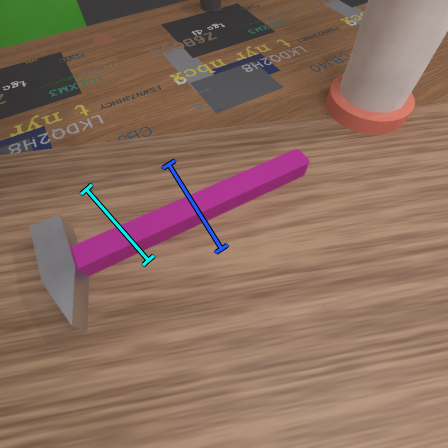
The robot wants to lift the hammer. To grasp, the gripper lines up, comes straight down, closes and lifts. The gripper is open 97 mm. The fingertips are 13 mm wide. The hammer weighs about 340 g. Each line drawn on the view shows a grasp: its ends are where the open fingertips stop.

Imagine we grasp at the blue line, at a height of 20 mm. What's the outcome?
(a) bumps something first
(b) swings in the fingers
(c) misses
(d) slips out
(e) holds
c
